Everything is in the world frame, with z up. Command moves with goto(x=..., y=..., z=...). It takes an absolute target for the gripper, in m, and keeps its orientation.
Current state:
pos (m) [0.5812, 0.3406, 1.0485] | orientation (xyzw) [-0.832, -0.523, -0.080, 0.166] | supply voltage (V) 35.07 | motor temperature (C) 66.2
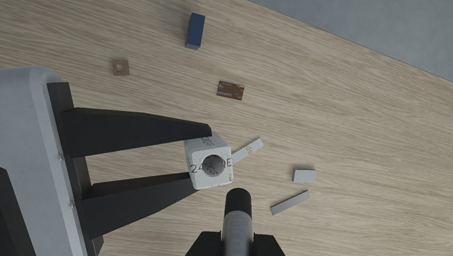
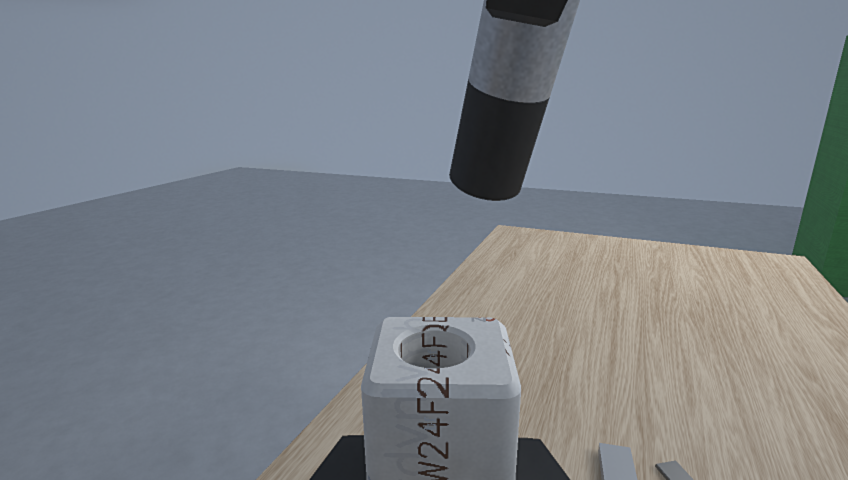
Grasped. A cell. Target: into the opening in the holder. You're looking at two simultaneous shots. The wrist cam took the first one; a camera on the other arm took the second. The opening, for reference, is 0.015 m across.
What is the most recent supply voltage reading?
35.07 V
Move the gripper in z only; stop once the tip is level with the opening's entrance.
goto(x=0.5812, y=0.3406, z=1.0163)
